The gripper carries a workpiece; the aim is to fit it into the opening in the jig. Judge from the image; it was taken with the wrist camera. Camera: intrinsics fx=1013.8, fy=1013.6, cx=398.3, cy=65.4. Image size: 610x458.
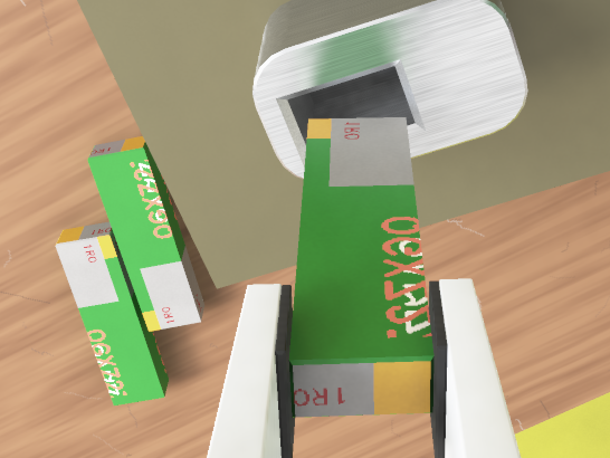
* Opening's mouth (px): (351, 115)
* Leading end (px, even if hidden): (357, 138)
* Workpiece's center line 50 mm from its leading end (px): (360, 265)
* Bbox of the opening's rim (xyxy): [286, 69, 415, 159]
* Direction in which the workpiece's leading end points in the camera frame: [-0.05, -0.40, 0.92]
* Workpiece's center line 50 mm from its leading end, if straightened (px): (360, 265)
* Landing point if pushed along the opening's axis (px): (357, 121)
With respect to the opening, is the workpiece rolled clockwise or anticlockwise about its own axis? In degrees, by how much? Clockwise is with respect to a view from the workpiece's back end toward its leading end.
Clockwise, 18°
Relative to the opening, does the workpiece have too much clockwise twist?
Yes.
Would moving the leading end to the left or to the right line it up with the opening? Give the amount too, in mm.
Left, 1.3 mm
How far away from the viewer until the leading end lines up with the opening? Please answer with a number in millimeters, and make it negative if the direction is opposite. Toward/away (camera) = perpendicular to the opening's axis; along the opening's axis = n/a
-1.8
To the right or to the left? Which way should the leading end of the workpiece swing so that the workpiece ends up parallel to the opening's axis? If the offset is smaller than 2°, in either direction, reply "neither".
neither
